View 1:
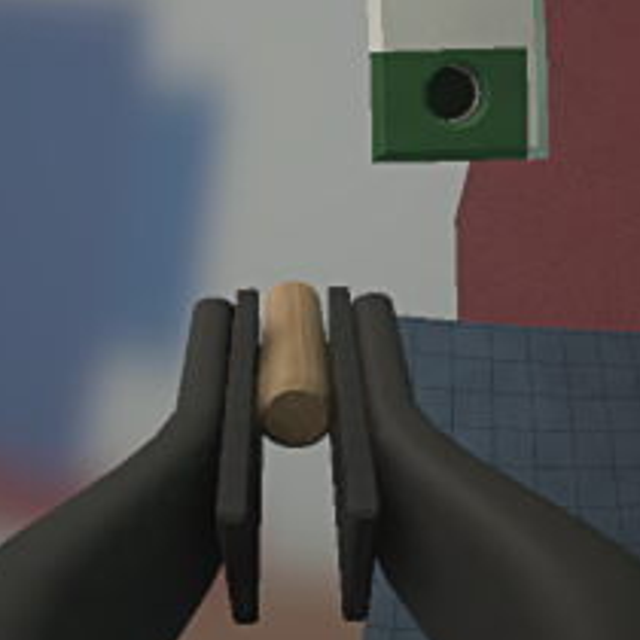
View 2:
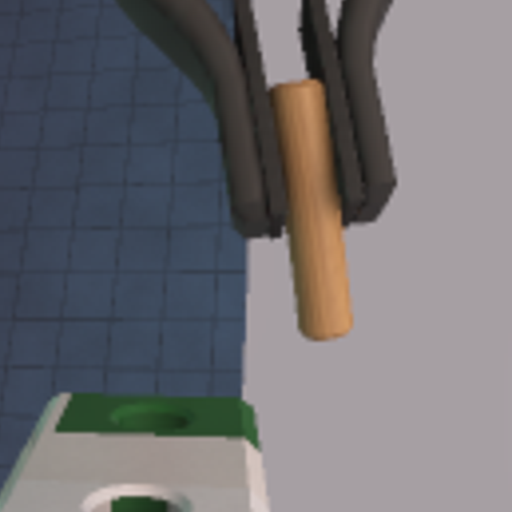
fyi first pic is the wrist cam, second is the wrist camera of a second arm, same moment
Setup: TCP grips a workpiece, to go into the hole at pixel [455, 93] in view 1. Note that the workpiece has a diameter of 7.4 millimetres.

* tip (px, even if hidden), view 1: (293, 305)
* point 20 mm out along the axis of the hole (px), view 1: (470, 94)
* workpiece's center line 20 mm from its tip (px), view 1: (294, 361)
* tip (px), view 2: (326, 335)
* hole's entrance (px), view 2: (153, 416)
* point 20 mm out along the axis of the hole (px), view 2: (155, 227)
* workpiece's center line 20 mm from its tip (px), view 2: (308, 185)
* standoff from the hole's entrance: 2 mm
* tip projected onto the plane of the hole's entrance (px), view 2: (325, 352)
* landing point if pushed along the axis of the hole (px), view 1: (295, 300)
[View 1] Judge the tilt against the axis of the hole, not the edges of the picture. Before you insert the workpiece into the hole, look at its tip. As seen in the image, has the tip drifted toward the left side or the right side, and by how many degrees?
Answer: The left side, 9 degrees
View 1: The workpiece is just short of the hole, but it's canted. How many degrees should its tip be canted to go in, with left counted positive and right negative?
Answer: -9°
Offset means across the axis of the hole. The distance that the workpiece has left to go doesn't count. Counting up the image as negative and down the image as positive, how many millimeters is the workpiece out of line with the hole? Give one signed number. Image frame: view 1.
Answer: +28 mm
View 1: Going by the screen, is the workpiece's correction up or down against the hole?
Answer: The correction is up on the screen.
